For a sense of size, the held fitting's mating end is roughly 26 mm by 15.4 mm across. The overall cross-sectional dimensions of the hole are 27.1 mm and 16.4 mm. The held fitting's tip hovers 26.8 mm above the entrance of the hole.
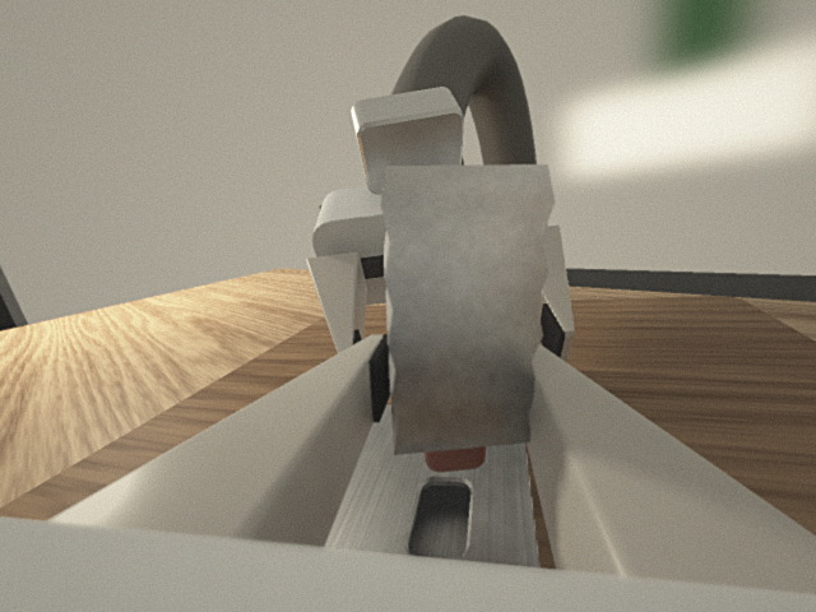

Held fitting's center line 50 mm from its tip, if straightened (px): [426, 258]
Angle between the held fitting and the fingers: 90.0°
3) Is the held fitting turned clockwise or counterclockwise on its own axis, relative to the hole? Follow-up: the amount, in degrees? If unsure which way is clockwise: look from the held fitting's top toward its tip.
Counterclockwise, 17.5°
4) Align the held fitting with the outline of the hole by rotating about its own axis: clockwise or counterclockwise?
Clockwise
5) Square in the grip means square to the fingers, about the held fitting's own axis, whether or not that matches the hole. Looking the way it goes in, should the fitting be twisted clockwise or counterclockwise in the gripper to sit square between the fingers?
It should be twisted clockwise in the gripper.
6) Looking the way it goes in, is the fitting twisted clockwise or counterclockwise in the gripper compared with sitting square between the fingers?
It's twisted counterclockwise in the gripper.
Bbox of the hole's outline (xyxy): [407, 478, 470, 556]
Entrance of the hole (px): [441, 512]
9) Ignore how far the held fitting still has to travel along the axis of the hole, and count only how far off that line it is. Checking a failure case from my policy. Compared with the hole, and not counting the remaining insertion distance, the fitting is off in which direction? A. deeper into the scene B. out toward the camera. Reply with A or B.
B
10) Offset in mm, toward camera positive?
1.2 mm
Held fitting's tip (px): [448, 438]
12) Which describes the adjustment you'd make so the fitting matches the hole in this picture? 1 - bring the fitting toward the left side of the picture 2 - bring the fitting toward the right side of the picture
1
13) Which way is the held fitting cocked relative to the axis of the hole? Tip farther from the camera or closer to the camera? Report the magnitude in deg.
Farther, 1.0°
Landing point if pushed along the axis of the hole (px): [458, 514]
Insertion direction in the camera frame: [0.12, 0.95, 0.29]
